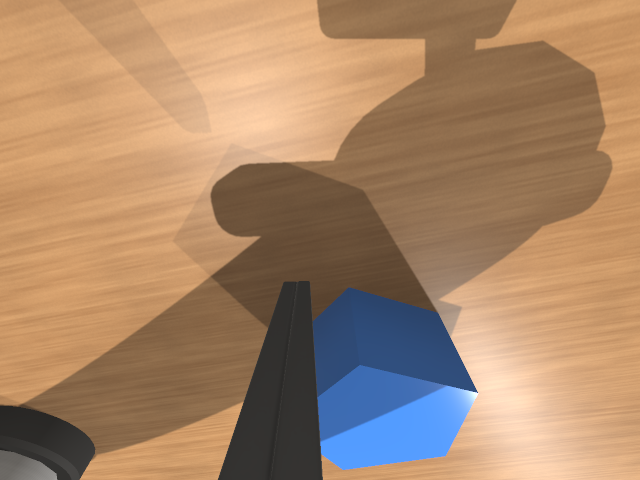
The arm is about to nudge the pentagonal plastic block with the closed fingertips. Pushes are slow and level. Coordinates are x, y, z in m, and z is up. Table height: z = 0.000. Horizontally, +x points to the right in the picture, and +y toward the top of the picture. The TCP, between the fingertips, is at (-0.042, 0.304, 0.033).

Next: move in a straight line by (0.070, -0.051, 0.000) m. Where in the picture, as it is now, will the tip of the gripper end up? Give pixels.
(460, 379)

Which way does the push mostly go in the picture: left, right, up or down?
right

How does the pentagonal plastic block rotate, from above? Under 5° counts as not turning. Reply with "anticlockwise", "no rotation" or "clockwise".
clockwise
